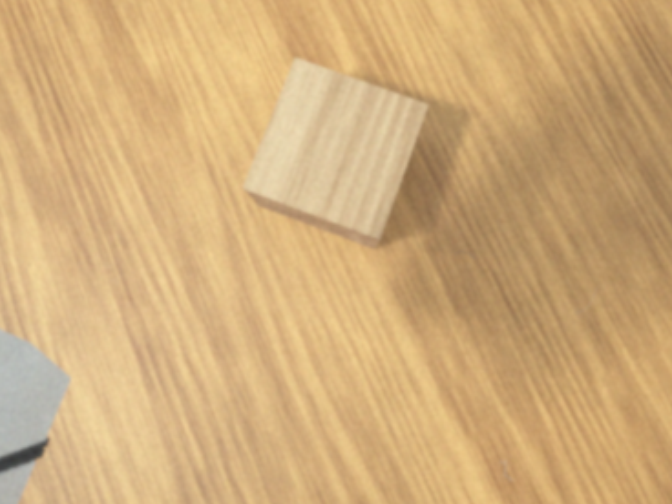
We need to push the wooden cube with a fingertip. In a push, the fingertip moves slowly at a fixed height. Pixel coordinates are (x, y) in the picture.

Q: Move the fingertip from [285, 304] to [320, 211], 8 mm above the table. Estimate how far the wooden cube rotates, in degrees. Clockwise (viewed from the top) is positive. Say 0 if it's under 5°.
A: 0

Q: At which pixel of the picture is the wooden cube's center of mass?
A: [337, 159]
